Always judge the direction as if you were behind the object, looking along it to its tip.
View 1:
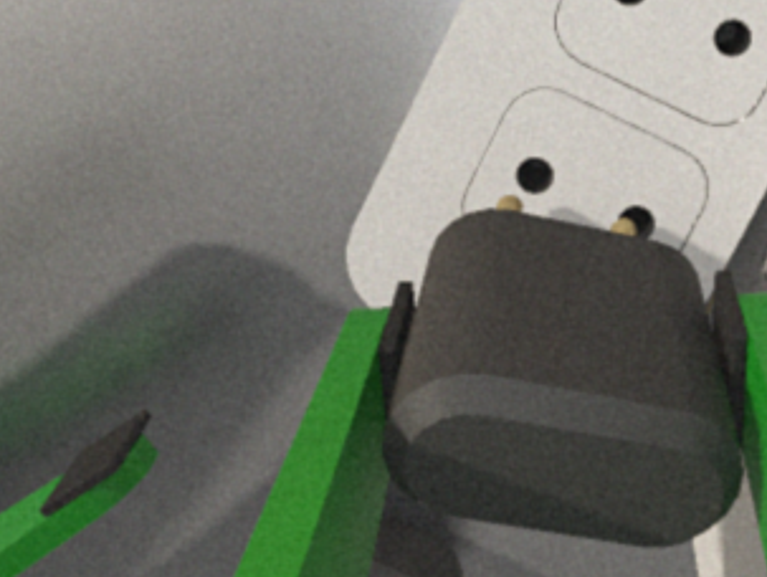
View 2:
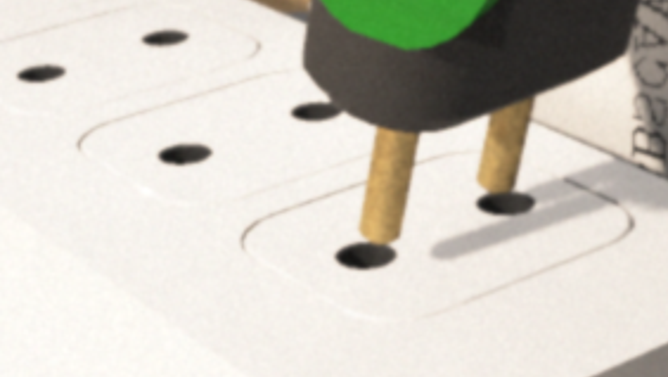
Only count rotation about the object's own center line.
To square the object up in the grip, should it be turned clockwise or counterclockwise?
Counterclockwise
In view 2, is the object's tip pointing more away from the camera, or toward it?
Away
